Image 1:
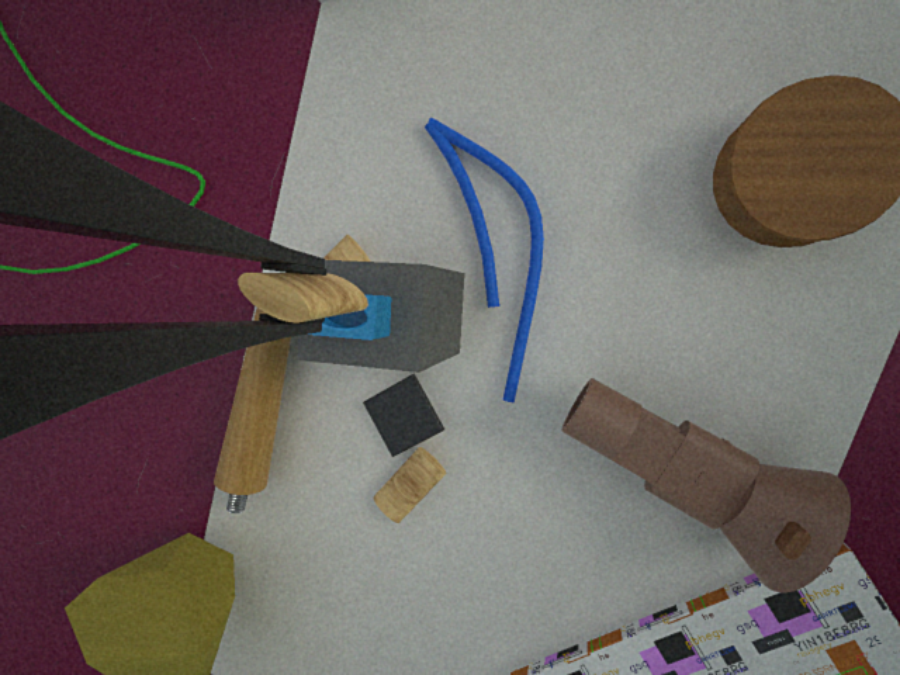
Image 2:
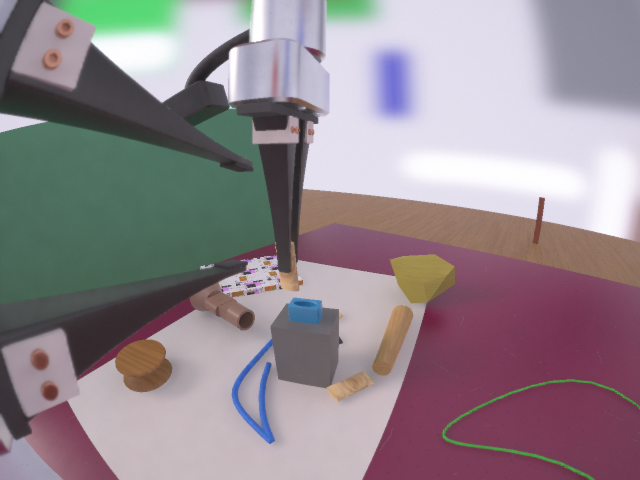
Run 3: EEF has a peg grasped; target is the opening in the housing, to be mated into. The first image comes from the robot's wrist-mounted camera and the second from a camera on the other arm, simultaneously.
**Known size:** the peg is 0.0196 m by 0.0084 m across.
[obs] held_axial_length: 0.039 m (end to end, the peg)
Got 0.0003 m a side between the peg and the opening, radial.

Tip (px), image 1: (340, 291)
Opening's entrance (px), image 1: (339, 315)
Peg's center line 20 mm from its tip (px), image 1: (310, 294)
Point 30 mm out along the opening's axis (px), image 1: (291, 319)
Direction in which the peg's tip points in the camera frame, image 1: [0.18, -0.13, 0.97]
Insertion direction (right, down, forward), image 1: [0.25, -0.08, 0.96]
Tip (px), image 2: (290, 288)
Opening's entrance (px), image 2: (305, 303)
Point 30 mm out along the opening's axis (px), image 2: (303, 271)
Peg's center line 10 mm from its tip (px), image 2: (288, 276)
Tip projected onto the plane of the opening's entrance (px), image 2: (291, 307)
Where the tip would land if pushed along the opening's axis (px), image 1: (365, 292)

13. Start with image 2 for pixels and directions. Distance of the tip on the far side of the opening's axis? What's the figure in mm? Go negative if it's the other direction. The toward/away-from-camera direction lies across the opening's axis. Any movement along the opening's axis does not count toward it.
-5

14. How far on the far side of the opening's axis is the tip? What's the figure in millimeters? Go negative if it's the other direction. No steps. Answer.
-5

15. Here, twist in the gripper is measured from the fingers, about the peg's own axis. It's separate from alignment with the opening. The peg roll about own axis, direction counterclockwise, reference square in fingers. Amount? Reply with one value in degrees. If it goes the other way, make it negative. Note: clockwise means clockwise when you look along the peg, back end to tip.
-23.9

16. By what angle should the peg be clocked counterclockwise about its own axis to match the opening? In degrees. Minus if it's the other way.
24.1

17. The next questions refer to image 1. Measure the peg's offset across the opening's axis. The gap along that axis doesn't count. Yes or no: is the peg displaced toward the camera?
Yes

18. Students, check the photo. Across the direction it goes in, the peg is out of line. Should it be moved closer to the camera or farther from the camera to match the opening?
Farther

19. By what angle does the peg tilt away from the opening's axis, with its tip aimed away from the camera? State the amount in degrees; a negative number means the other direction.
3.9

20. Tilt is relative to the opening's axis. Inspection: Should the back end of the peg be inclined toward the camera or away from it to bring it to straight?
The back end should be inclined 3.9° away from the camera.
